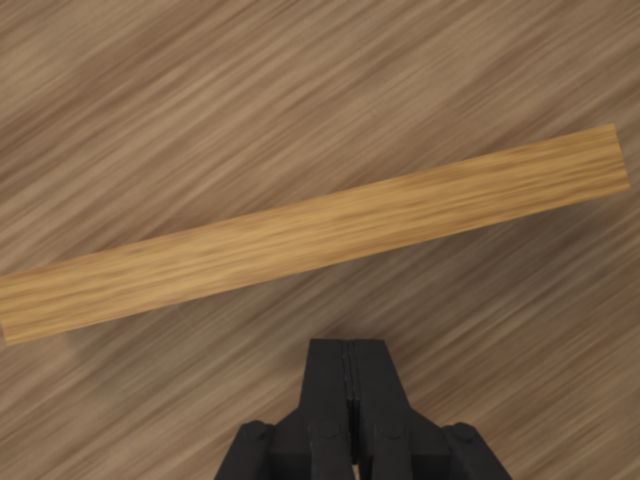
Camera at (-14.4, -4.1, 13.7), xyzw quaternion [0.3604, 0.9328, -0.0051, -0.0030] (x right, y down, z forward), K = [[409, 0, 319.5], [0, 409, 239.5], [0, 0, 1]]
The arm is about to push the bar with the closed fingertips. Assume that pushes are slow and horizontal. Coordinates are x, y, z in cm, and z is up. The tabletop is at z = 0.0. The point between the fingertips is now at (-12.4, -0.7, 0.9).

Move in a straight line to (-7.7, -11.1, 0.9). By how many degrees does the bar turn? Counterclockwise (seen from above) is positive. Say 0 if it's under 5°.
-19

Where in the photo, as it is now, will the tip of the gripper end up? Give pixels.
(10, 223)

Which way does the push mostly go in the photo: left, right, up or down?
left

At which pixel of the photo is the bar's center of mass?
(312, 235)

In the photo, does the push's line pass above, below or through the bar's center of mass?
Below it

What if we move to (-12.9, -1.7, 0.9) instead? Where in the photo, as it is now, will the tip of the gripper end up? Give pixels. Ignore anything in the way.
(335, 336)

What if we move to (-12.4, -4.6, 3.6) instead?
(246, 283)
